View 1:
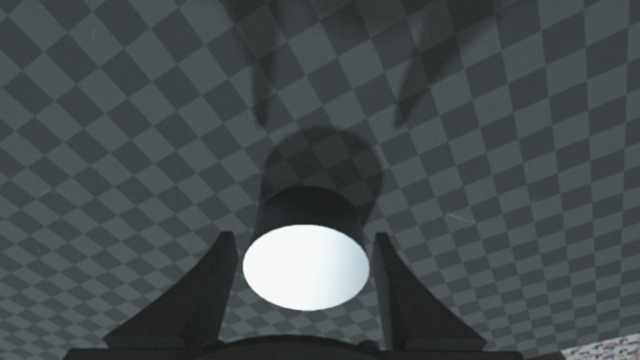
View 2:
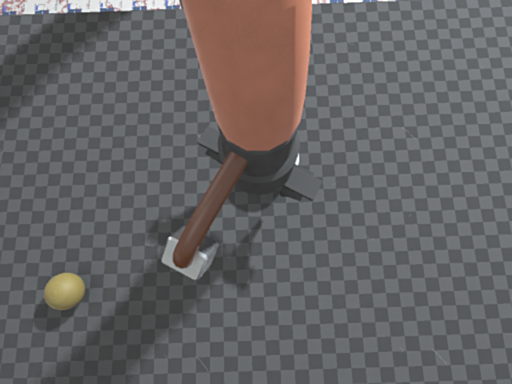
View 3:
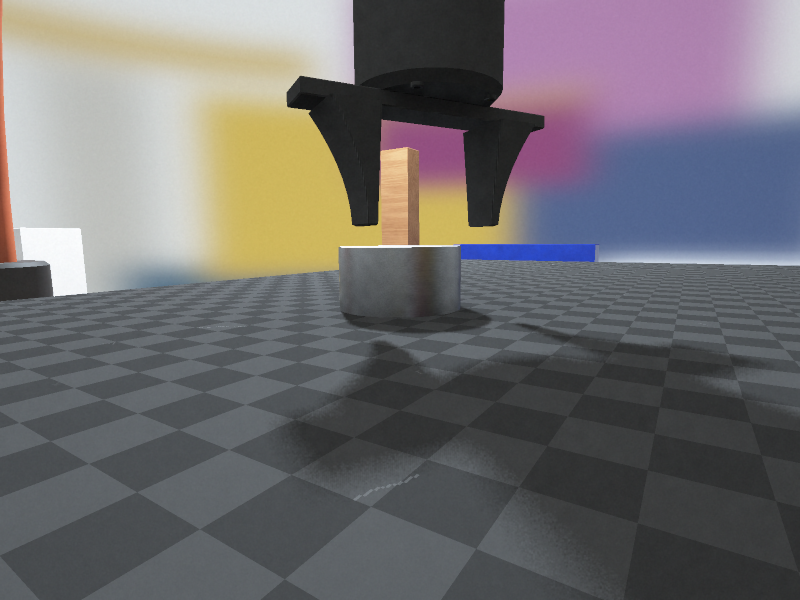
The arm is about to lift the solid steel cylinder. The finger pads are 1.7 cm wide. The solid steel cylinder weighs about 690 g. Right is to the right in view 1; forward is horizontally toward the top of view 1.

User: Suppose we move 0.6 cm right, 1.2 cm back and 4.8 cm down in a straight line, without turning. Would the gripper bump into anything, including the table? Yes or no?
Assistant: Yes
